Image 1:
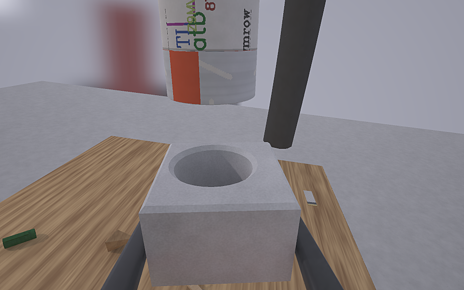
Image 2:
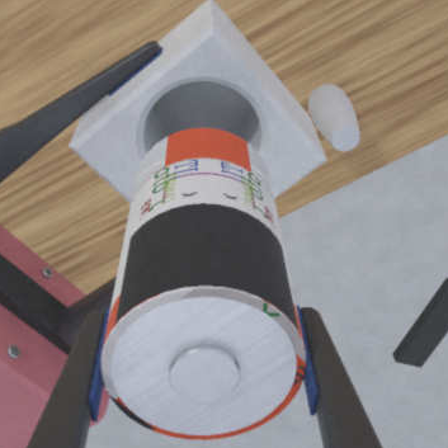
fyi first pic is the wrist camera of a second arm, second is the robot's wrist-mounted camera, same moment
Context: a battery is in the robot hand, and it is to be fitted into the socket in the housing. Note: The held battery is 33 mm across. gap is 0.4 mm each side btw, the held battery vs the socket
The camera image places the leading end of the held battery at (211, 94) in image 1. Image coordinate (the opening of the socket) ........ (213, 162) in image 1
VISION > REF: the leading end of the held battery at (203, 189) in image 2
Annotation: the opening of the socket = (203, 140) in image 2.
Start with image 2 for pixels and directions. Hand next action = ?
It's lined up and straight, so push it straight in.
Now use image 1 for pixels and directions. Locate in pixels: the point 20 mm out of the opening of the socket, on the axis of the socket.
(212, 117)
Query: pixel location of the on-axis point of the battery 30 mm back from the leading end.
(209, 4)
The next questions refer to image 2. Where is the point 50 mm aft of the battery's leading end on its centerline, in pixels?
(204, 325)
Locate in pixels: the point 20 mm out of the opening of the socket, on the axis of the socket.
(203, 172)
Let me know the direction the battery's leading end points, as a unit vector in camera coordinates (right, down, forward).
[-0.05, -0.49, 0.87]
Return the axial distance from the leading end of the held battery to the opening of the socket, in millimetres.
29 mm
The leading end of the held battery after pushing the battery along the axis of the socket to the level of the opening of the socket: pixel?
(203, 140)
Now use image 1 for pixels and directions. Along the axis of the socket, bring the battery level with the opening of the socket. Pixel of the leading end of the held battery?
(213, 162)
